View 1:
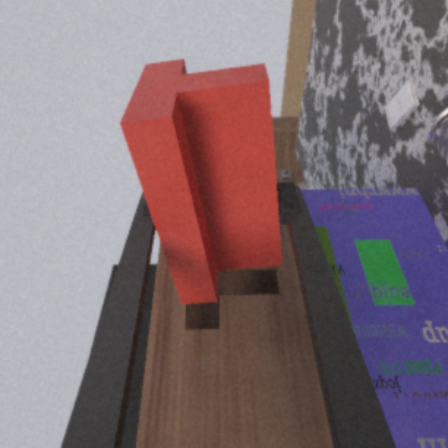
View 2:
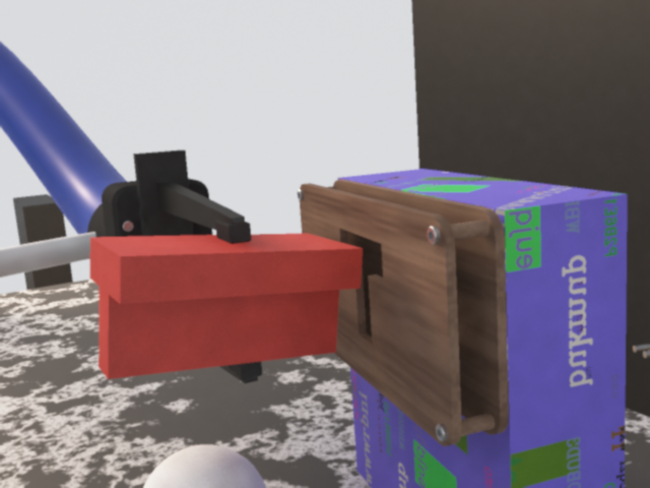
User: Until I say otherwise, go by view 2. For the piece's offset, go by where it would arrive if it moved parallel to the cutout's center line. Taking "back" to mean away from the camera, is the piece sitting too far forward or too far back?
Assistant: too far forward
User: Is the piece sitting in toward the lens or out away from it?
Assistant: in
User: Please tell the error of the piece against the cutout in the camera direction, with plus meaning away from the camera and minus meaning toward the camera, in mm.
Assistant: -4 mm
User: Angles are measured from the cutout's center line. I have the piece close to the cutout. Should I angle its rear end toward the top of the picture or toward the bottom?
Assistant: Bottom
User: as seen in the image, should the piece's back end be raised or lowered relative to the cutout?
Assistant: it should be lowered.
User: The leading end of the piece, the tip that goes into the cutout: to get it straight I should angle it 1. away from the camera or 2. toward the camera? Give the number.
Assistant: 2
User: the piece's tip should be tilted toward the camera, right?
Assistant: yes
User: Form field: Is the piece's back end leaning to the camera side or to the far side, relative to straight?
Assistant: The back end leans 12° to the camera side.
